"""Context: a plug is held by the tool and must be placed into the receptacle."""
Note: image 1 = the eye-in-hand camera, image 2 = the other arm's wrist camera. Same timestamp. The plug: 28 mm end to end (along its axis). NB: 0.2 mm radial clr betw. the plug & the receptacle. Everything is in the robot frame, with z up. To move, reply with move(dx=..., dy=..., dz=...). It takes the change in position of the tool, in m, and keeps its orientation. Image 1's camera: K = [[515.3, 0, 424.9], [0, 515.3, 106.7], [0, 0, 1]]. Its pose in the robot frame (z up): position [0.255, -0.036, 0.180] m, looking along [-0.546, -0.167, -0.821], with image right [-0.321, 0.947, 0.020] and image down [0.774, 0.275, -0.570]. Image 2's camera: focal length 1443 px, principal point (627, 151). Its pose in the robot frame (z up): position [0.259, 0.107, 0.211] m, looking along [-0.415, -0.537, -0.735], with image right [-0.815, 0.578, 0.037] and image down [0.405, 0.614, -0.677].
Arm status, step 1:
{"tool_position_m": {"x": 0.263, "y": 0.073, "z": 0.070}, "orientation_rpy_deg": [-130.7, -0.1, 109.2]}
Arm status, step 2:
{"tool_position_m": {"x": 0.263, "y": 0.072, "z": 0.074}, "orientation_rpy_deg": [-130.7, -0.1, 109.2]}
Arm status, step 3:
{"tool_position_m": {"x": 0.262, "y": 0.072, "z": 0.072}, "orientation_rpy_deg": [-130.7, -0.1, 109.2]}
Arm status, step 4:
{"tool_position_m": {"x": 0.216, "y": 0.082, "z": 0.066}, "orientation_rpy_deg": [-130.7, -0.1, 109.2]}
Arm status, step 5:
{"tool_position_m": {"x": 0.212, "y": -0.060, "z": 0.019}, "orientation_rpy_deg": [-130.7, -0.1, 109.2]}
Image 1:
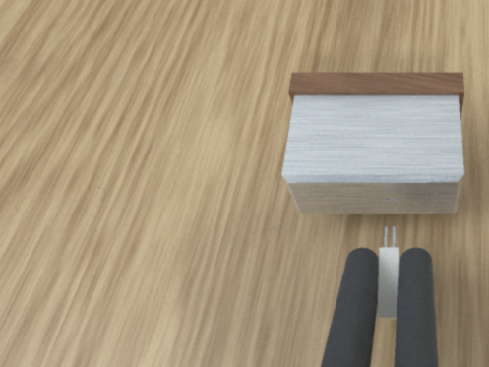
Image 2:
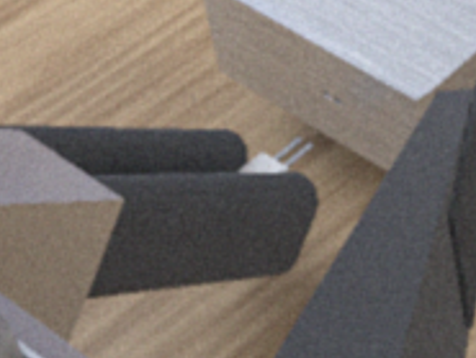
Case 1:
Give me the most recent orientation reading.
[-130.7, -0.1, 109.2]

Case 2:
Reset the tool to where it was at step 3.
move(dx=0.050, dy=0.132, dz=0.053)
